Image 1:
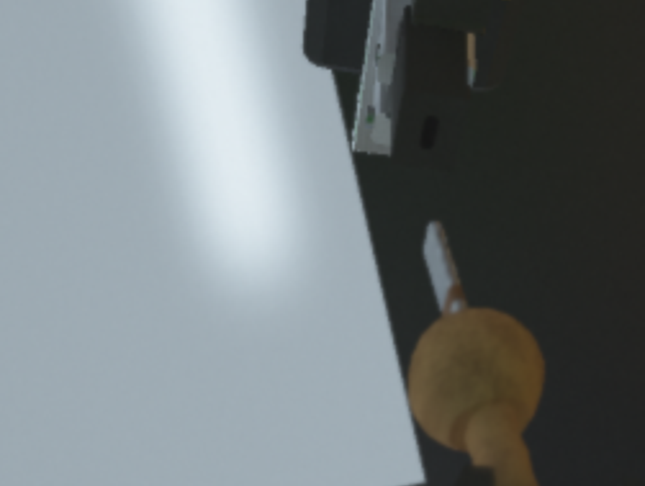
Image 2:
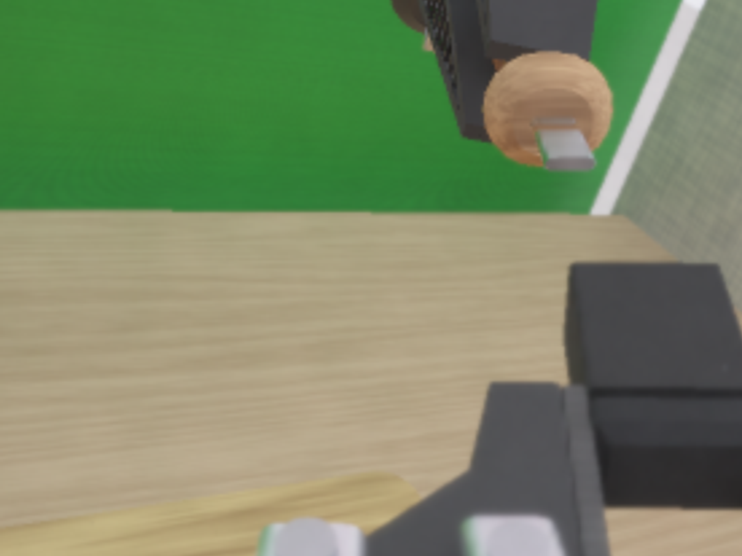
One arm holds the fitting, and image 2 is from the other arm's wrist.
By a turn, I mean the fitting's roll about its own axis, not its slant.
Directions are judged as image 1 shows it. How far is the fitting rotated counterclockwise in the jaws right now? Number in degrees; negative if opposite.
-13
